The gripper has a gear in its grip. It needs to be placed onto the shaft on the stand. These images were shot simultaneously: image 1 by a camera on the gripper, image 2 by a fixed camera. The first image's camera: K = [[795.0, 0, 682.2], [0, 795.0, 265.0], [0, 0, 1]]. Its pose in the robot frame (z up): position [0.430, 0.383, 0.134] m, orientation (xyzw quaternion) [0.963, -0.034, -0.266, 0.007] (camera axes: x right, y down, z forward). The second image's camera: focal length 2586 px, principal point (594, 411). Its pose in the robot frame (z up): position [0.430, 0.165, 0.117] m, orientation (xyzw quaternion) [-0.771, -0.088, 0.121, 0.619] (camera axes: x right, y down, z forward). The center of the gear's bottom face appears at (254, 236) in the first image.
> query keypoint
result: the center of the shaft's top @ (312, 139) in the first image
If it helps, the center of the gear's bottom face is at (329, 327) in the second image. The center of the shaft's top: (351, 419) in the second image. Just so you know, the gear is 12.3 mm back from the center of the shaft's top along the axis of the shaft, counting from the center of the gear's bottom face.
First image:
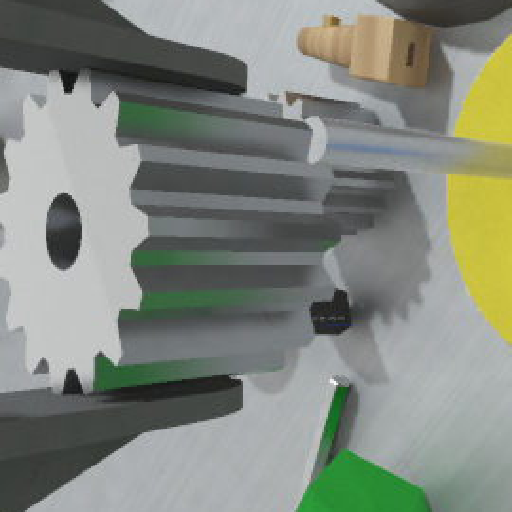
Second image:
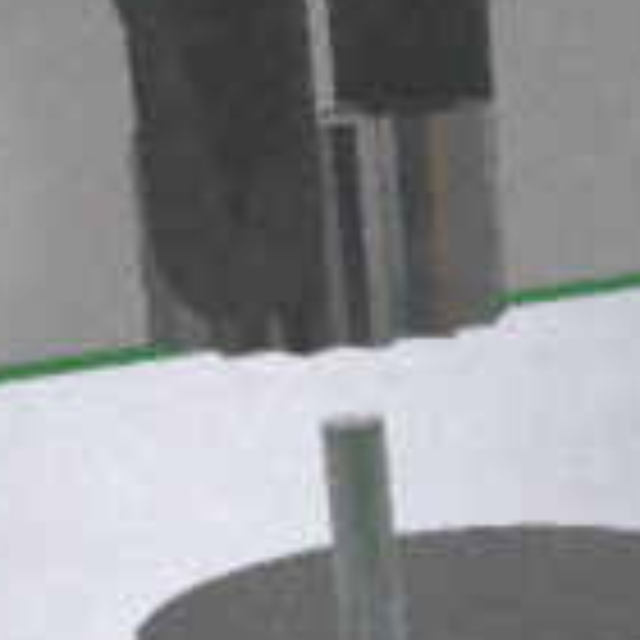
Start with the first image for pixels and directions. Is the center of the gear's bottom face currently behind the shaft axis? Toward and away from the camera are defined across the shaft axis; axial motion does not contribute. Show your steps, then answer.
The first image: leading end at (254, 236), shaft at (312, 139)
The second image: leading end at (329, 327), shaft at (351, 419)
Let g be the gap along the axis, d the offset away from the first image's camera, and s the offset downward in the first image
s ≈ 13.4 mm
In the first image it looks 5.9 mm out along the axis: 0.83 g + 0.56 d - 0.04 s = 5.9
In the second image it looks -1.3 mm across the axis (right is positive): -0.85 d - 0.52 s = -1.3
Solving: g = 12.3 mm, d = -6.7 mm
Final answer: No

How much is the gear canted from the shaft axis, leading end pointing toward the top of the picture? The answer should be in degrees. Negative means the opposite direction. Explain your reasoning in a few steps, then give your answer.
Leading end at (254, 236)
20 mm back along its center line: (67, 231)
If it were straight, that would be at (67, 237)
The difference has a component of 5.3 px toward the top of the picture
At about 9.56 px/mm, that's 5.3 / 9.56 = 0.6 mm
Its rear end leans asin(0.6 / 20) = 2° that way, so its leading end points toward the bottom of the picture
Final answer: -2
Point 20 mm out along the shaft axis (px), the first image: (161, 122)
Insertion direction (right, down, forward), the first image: [0.51, -0.03, 0.86]
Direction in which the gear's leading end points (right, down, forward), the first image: [0.51, 0.00, 0.86]
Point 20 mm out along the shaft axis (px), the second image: (332, 226)
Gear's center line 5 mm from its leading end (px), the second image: (324, 275)
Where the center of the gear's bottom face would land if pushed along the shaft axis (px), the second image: (341, 451)
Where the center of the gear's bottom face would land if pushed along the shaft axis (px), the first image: (339, 236)

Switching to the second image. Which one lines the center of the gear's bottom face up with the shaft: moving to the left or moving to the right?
Right
